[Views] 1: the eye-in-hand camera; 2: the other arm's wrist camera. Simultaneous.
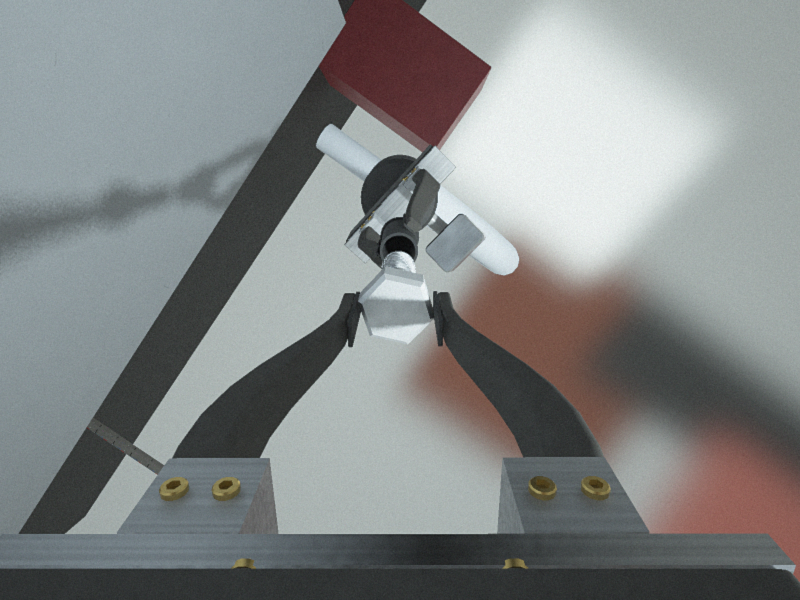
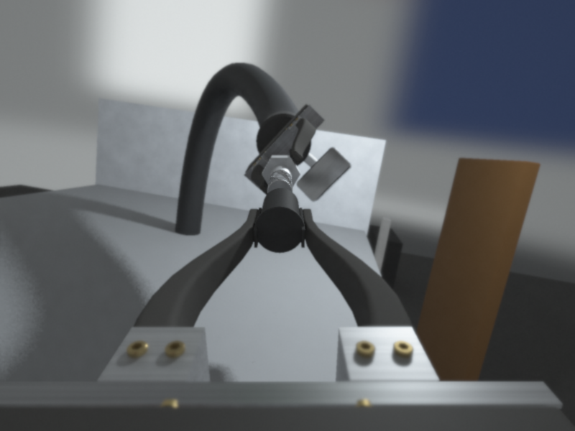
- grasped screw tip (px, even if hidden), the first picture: (398, 266)
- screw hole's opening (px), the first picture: (399, 251)
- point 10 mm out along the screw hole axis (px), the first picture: (398, 256)
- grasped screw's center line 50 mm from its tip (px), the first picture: (396, 303)
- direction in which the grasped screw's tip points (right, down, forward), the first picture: [0.01, -0.34, 0.94]
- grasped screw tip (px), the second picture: (279, 191)
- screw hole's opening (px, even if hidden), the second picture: (280, 205)
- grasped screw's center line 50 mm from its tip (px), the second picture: (281, 173)
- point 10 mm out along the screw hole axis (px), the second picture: (281, 200)
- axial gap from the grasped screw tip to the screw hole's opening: 24 mm
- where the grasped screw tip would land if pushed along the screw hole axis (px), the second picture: (278, 203)
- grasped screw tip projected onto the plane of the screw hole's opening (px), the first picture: (399, 254)

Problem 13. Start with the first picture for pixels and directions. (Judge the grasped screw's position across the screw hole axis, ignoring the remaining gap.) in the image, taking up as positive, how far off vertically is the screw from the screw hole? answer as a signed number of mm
-1 mm

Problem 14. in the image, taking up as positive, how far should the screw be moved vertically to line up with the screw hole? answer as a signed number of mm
+1 mm

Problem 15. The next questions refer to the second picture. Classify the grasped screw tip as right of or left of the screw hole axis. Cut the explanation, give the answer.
left

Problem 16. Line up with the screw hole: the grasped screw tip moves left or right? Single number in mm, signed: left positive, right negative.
-1
